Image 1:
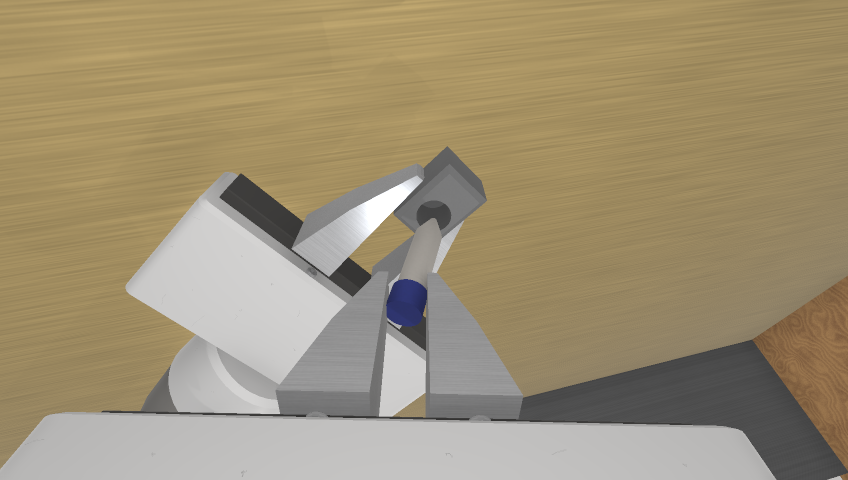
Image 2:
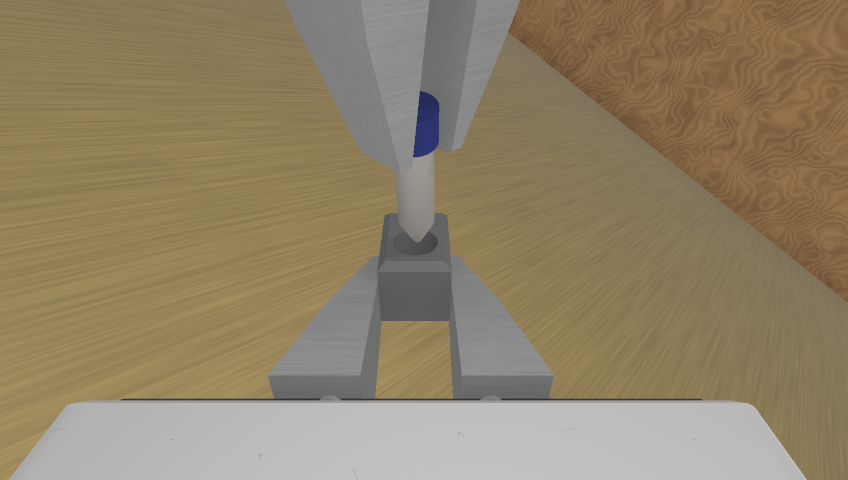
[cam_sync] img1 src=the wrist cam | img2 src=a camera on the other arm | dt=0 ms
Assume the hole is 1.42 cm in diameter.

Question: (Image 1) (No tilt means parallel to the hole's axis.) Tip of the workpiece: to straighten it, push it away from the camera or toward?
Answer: Away
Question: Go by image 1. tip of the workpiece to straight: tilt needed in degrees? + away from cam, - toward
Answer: +11°
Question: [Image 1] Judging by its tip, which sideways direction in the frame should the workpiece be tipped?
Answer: Left
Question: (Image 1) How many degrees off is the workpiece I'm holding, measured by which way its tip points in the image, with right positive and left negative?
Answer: 13°
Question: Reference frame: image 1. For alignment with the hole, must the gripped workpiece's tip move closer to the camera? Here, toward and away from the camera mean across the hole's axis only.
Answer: Yes
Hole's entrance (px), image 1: [433, 216]
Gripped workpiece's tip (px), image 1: [433, 220]
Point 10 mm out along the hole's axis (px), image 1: [434, 228]
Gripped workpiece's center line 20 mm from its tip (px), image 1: [422, 254]
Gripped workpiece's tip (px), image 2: [417, 239]
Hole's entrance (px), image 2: [415, 241]
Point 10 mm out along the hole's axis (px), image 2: [415, 215]
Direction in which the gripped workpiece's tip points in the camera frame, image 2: [0.02, 0.61, 0.79]
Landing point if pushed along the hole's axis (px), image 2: [417, 243]
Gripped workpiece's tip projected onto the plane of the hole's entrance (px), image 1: [433, 218]
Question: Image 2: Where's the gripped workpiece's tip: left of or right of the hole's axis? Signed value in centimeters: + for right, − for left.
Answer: 0.07
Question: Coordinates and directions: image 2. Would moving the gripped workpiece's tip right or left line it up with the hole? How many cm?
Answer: 0.07 cm left
